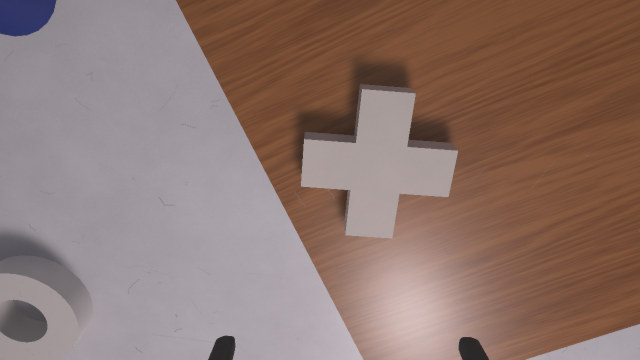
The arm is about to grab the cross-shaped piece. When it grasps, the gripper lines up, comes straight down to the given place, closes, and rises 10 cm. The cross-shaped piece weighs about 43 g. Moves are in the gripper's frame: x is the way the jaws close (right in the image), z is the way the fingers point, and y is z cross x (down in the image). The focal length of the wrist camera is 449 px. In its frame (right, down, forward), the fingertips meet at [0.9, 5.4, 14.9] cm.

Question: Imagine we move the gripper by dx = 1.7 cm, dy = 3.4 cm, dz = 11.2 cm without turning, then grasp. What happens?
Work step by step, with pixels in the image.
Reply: Open fingertips: [301, 250] and [426, 251]
Their height above the table: 0.7 cm
Way in: clear.
Between the pads: nothing. They close 0.9 cm to the side of it.
Answer: The fingers miss it, and close on air.

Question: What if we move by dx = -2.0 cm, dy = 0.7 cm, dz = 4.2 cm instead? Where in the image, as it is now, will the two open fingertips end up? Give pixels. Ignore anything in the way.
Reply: [205, 283] and [380, 284]

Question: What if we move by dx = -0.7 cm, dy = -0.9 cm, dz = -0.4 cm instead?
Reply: [209, 330] and [443, 331]

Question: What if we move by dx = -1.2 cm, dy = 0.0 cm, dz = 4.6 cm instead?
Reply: [224, 265] and [398, 266]

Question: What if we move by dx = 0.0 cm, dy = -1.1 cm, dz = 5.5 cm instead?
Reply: [255, 230] and [426, 231]
